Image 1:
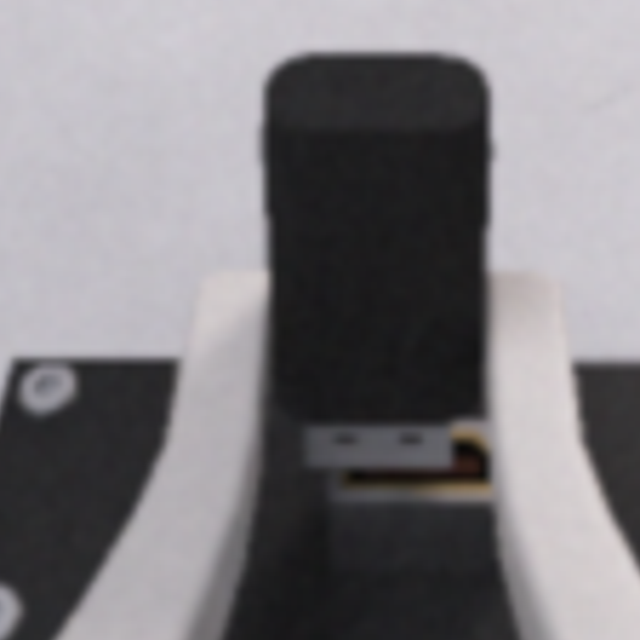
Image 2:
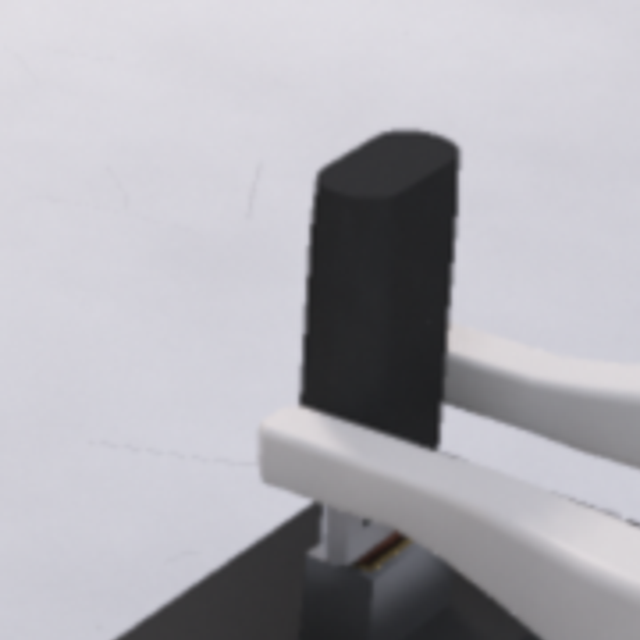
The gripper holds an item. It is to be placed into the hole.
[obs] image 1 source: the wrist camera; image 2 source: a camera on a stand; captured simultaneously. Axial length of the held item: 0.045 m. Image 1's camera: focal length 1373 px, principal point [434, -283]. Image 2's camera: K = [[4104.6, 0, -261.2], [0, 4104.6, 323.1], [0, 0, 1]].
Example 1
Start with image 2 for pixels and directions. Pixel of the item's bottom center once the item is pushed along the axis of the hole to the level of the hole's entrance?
[361, 549]
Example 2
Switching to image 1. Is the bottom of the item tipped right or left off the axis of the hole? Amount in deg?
1 degree right
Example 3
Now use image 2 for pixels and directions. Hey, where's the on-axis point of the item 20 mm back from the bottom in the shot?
[373, 373]
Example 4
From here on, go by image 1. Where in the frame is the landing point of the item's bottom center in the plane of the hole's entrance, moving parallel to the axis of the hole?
[379, 457]
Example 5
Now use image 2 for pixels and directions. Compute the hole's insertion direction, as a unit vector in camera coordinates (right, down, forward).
[-0.02, 0.89, 0.45]
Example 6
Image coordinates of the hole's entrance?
[383, 535]
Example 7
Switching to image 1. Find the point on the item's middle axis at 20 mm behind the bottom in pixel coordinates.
[378, 300]
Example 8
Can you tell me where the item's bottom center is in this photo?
[379, 447]
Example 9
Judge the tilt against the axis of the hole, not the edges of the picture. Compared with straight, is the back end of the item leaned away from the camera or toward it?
Away from the camera
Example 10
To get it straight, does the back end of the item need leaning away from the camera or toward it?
Toward the camera
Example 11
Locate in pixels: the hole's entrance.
[422, 460]
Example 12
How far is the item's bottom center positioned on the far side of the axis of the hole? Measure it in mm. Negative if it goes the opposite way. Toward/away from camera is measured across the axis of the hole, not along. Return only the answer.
+0.2
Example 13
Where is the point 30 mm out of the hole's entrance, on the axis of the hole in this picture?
[429, 241]
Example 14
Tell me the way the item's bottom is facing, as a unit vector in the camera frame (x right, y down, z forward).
[-0.01, 0.90, 0.44]
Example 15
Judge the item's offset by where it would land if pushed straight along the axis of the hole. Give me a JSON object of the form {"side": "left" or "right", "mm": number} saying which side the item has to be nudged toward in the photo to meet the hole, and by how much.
{"side": "right", "mm": 4.3}
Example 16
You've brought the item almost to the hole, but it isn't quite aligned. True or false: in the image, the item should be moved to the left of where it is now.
False
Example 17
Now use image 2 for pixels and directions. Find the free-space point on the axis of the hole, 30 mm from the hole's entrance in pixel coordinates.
[409, 290]
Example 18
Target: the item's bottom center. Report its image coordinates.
[362, 537]
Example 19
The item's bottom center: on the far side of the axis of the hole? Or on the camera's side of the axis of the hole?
Camera's side
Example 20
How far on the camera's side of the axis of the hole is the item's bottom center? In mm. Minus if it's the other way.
+3.6
